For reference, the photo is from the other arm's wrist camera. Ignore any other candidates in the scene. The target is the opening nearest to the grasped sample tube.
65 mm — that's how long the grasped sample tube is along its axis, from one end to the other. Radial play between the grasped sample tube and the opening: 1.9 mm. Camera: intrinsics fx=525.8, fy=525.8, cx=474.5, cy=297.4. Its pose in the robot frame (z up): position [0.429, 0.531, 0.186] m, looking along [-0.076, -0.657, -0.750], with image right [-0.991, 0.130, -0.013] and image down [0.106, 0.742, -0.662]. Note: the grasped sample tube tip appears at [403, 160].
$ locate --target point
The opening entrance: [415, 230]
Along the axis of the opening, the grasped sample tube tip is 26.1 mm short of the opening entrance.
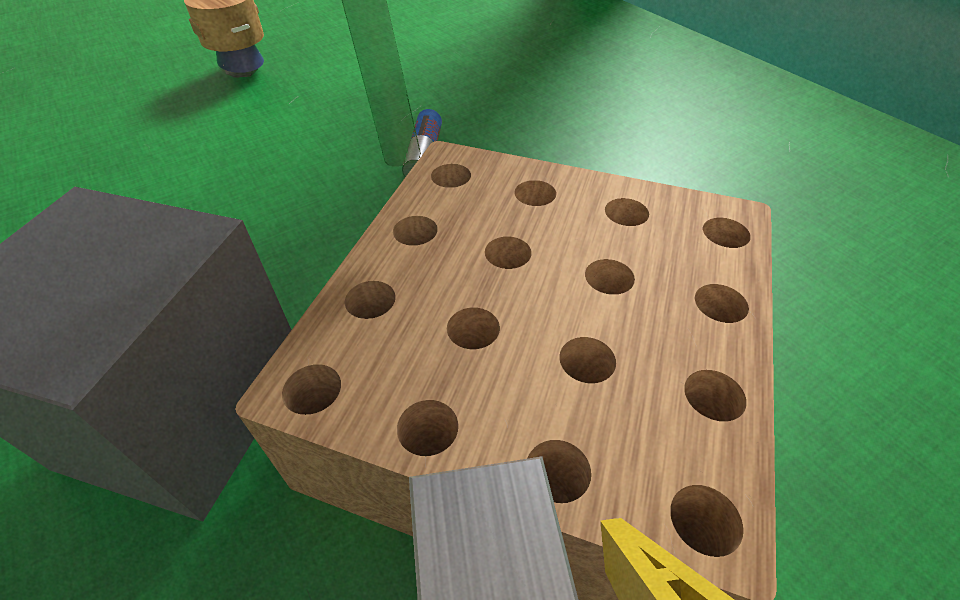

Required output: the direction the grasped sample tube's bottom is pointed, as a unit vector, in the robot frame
[-0.11, 0.26, -0.96]
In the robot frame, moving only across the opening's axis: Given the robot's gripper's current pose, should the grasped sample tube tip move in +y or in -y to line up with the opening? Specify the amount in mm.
+y, 2.5 mm
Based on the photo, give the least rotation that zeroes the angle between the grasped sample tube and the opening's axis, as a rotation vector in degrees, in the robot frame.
[-15, -7, 0]
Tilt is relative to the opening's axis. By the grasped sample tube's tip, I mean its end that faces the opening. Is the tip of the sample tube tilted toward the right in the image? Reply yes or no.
yes
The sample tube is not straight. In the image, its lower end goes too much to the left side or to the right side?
right
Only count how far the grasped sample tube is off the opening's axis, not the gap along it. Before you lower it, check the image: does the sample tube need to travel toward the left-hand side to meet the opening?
No
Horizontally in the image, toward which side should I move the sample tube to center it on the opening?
The right.
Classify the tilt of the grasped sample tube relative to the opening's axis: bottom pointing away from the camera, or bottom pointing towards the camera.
Towards
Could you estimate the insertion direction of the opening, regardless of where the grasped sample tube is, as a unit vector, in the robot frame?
[0.00, 0.00, -1.00]
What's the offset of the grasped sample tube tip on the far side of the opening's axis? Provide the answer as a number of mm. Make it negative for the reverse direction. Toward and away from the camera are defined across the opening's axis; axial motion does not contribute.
2.6
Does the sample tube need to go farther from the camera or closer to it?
Closer to the camera, by 2.6 mm.
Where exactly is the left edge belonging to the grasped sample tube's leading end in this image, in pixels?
[387, 163]
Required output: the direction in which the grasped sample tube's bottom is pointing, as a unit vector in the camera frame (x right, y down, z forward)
[0.16, 0.82, 0.55]
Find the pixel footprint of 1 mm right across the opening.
3.0
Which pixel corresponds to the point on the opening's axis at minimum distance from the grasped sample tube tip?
[406, 164]
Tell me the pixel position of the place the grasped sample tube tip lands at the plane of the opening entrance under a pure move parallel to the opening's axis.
[412, 225]
